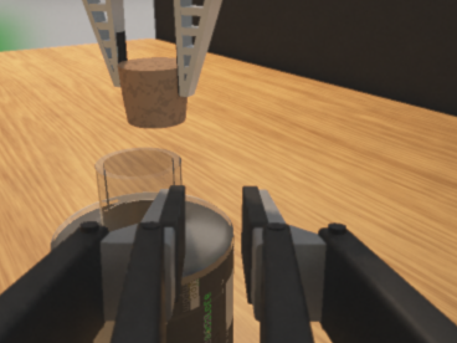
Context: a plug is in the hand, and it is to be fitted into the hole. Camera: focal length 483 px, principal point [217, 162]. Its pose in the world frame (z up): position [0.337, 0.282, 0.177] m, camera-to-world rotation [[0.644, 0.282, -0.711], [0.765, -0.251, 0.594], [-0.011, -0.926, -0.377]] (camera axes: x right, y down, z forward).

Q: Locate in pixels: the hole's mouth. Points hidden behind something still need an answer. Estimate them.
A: [138, 162]

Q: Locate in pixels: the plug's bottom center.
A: [156, 119]

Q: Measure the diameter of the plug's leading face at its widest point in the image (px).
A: 58 px

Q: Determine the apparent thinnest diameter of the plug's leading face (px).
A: 17 px

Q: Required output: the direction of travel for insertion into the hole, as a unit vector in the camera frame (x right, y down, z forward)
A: [0.01, 0.93, 0.38]

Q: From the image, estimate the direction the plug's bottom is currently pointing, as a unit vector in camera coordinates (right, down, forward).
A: [0.01, 0.93, 0.38]

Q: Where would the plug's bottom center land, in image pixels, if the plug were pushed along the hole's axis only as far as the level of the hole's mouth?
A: [158, 146]

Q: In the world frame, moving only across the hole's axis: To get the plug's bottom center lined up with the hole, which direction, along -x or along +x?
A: +x

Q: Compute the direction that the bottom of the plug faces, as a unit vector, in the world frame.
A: [0.00, 0.00, -1.00]

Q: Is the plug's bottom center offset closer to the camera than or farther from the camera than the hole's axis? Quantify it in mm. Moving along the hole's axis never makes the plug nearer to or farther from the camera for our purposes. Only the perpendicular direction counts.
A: farther, 17 mm

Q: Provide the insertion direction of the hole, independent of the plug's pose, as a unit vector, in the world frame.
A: [0.00, 0.00, -1.00]

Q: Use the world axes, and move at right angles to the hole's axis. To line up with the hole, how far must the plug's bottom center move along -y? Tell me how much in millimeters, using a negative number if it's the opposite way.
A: 16

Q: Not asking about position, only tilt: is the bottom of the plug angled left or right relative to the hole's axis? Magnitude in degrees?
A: 0.0°
